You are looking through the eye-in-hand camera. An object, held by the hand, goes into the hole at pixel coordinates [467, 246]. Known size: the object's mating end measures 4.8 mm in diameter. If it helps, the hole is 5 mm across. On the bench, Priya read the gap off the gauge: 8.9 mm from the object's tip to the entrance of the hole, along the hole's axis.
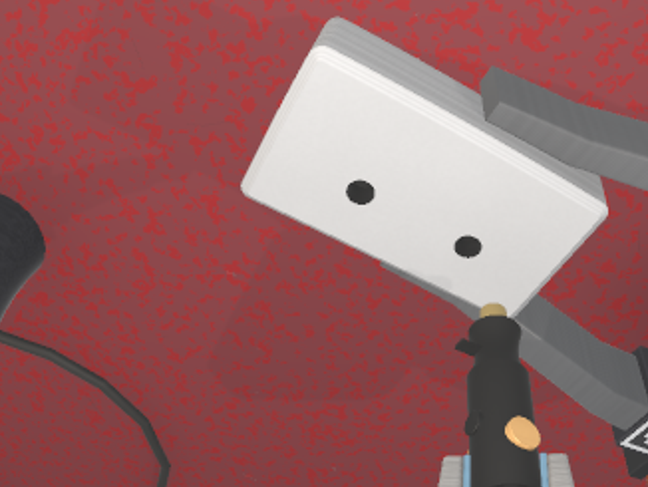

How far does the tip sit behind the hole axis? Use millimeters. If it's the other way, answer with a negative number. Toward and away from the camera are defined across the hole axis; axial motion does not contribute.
7.9
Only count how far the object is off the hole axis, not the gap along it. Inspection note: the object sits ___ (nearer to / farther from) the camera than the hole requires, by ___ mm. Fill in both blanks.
Farther from, 7.9 mm
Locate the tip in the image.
(493, 312)
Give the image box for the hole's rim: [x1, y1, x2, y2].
[454, 235, 481, 257]
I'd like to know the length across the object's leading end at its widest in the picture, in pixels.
27
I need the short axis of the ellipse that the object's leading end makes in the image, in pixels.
20
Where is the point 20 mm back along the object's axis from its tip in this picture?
(499, 398)
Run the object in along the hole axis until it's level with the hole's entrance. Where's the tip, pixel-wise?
(492, 280)
